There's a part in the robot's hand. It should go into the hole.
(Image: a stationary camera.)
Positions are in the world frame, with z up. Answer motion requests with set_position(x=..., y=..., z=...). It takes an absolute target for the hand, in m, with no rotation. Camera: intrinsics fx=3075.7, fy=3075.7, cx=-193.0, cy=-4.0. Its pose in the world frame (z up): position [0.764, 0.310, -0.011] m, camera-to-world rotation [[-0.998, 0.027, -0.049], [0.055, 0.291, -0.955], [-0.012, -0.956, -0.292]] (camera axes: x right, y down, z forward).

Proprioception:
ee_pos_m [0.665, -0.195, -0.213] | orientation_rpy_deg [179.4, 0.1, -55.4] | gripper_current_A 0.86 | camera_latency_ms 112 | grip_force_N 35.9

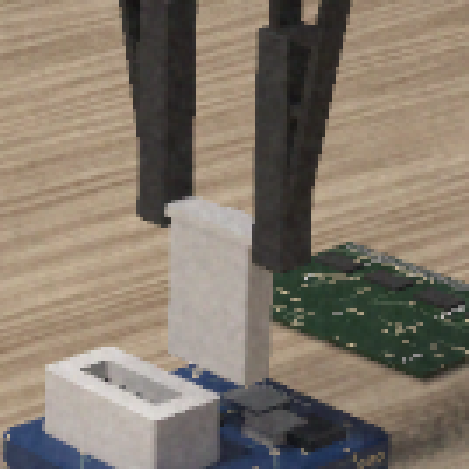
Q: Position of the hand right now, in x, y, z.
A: [0.665, -0.195, -0.213]
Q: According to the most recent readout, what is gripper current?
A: 0.86 A
